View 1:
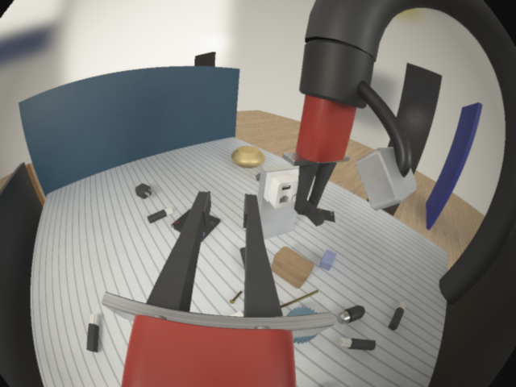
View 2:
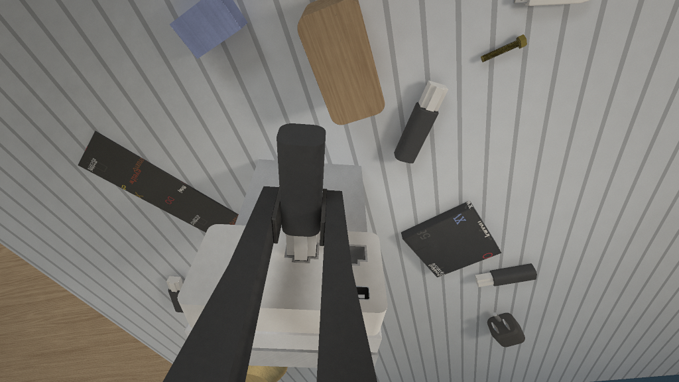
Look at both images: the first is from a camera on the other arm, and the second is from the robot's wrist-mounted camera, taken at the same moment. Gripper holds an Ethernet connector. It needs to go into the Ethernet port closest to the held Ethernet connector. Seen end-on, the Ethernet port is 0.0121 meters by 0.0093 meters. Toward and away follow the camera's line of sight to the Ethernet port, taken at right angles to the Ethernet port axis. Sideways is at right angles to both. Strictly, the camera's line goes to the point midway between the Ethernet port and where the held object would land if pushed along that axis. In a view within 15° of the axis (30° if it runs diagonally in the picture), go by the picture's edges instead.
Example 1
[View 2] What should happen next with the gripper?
It's lined up and straight, so guide it straight in.

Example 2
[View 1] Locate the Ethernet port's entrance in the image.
(295, 197)

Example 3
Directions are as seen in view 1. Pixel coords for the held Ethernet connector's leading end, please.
(295, 197)

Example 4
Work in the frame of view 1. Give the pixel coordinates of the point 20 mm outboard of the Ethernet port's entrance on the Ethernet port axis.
(304, 205)

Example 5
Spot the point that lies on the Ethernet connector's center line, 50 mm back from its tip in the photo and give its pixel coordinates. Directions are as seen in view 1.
(318, 219)

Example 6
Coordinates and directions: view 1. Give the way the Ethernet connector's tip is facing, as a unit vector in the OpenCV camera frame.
[-0.40, -0.54, 0.74]

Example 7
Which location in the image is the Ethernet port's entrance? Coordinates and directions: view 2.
(302, 249)

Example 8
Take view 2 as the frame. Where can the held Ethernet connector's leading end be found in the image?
(302, 249)

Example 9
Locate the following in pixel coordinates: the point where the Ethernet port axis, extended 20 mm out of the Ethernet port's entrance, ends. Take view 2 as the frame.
(302, 215)

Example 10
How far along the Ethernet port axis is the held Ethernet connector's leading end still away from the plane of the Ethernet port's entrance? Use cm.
0.02 cm

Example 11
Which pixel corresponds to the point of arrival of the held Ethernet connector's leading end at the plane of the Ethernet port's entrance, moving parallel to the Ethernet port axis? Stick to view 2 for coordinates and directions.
(302, 250)

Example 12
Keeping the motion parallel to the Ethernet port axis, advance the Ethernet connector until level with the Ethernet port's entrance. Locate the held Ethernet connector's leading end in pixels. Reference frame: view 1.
(295, 197)

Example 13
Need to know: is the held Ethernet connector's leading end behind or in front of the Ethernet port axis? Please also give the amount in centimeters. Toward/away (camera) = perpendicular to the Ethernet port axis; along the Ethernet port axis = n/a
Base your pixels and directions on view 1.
0.00 cm
